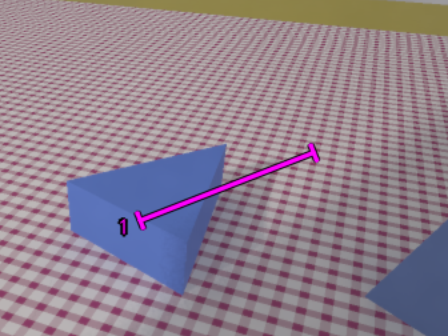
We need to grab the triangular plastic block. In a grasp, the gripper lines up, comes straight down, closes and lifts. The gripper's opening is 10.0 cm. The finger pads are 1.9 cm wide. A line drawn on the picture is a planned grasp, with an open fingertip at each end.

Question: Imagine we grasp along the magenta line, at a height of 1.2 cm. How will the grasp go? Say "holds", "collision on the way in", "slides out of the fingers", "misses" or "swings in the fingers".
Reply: collision on the way in
